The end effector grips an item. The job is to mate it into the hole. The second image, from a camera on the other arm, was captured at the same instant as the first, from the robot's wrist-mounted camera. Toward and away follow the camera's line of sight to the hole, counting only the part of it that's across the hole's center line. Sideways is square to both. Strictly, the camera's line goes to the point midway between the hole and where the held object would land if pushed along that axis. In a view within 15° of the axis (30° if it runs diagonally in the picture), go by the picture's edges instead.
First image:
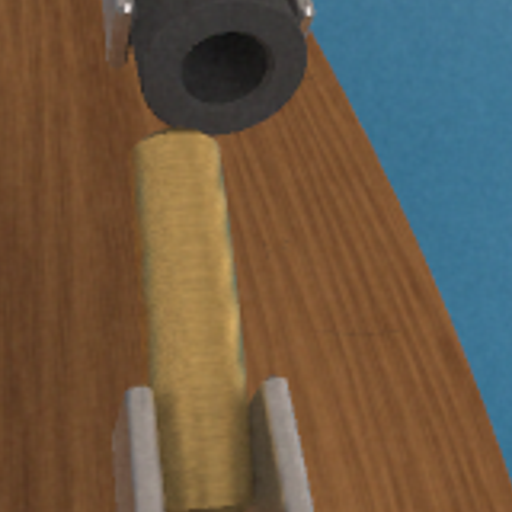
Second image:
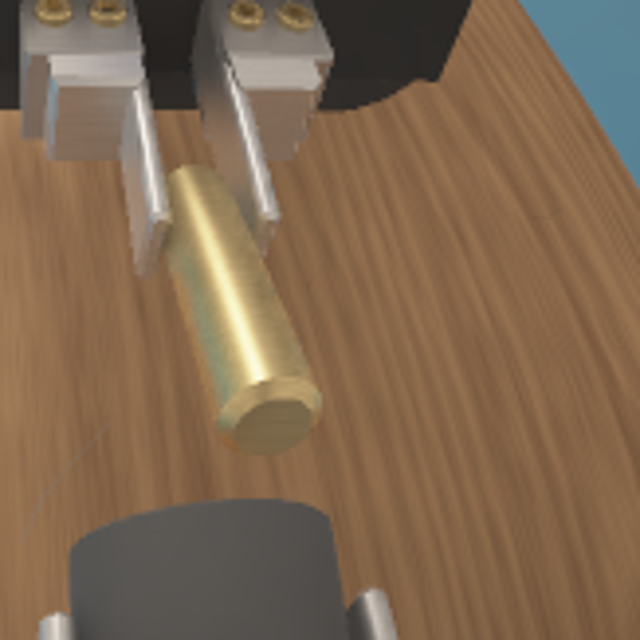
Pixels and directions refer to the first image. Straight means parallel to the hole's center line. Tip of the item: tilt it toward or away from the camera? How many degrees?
Away, 17.8°
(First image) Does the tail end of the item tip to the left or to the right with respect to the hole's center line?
Left
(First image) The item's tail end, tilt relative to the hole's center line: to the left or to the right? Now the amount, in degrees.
Left, 6.3 degrees
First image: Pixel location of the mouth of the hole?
(226, 73)
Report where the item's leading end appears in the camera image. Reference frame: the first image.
(172, 143)
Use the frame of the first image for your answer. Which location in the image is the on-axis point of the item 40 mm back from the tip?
(199, 468)
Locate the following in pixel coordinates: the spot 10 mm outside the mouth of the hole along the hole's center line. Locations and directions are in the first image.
(242, 120)
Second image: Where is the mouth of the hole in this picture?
(199, 544)
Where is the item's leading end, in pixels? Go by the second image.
(273, 428)
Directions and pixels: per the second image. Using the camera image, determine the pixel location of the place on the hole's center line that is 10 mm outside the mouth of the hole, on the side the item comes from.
(189, 447)
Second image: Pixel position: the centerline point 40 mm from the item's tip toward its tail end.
(197, 217)
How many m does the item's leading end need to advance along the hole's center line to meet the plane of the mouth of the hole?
0.0124 m
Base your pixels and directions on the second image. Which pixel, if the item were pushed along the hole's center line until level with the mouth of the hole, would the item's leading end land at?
(291, 542)
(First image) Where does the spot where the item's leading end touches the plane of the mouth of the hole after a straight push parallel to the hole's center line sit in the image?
(158, 81)
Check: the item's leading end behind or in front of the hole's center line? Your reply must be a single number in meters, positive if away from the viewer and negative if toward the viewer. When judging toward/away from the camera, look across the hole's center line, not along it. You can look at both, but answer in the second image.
0.0043
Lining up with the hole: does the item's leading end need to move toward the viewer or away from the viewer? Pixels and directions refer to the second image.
Toward
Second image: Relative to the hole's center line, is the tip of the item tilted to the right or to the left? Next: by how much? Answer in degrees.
Right, 5.9 degrees
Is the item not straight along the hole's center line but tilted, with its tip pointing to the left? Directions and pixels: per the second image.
No
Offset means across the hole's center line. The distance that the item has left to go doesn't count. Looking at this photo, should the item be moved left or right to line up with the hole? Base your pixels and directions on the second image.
It should be moved left.
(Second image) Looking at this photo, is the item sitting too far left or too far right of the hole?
It's sitting too far right.
